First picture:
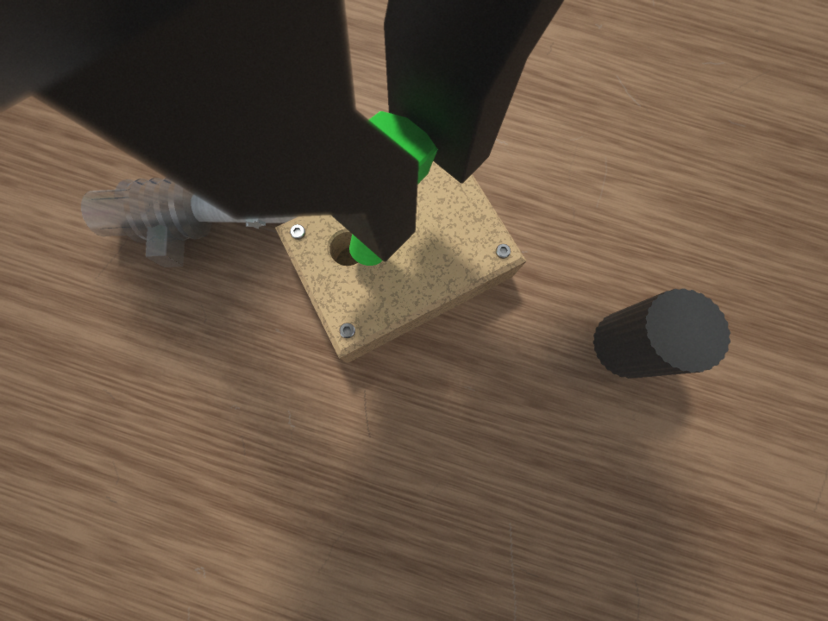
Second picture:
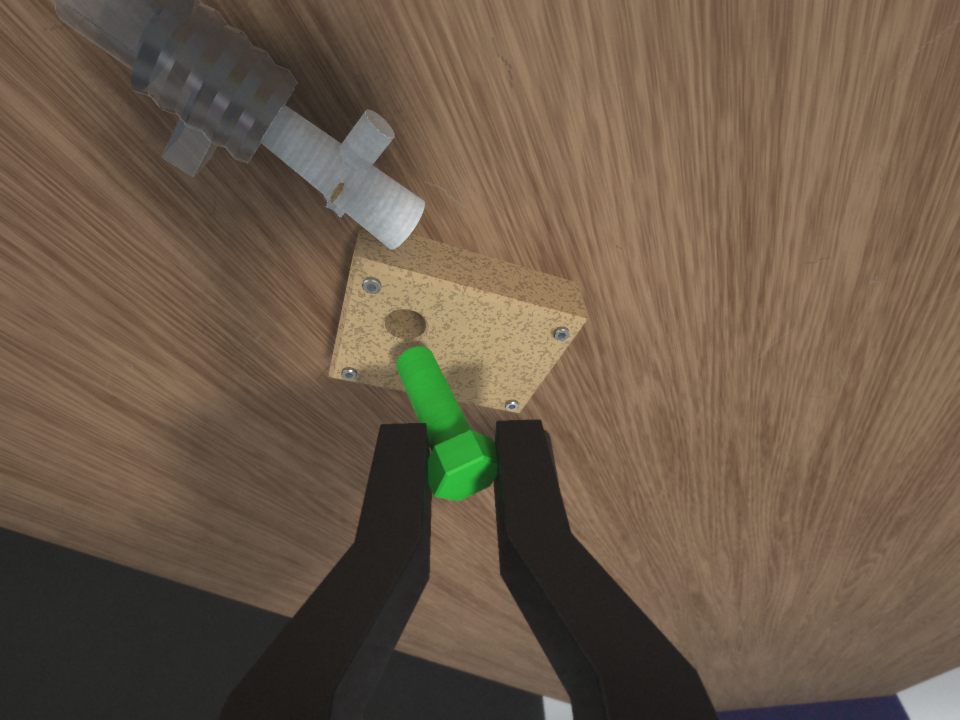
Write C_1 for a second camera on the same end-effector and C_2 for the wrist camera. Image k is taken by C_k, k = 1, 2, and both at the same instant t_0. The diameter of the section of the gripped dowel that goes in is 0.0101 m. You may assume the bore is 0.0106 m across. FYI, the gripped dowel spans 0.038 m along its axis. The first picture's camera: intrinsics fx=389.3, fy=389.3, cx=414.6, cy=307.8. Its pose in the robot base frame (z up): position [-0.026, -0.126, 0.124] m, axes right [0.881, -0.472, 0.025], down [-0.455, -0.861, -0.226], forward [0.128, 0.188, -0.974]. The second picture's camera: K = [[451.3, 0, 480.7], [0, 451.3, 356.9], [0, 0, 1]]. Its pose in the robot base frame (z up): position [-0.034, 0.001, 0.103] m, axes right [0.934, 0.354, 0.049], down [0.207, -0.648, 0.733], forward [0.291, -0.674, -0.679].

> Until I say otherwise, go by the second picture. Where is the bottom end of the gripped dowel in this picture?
(414, 359)
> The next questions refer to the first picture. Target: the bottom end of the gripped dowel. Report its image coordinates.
(367, 251)
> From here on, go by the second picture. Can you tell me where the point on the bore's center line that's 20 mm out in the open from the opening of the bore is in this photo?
(399, 386)
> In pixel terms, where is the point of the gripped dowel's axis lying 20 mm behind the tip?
(440, 417)
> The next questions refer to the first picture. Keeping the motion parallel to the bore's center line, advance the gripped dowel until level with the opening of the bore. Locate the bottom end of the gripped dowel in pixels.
(369, 258)
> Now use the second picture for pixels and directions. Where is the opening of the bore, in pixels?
(405, 326)
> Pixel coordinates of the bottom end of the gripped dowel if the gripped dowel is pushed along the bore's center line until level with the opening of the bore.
(415, 345)
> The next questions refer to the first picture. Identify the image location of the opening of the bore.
(347, 247)
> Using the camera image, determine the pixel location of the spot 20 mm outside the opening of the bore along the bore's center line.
(335, 216)
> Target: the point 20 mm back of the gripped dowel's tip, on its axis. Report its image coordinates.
(381, 200)
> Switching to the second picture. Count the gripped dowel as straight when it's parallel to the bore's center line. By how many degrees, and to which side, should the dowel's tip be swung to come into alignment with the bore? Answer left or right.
21 degrees, right
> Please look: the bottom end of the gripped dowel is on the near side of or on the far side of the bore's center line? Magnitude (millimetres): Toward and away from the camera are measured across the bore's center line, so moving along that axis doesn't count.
7 mm to the far side
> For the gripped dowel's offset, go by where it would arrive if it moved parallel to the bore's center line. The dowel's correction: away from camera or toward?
Toward the camera.
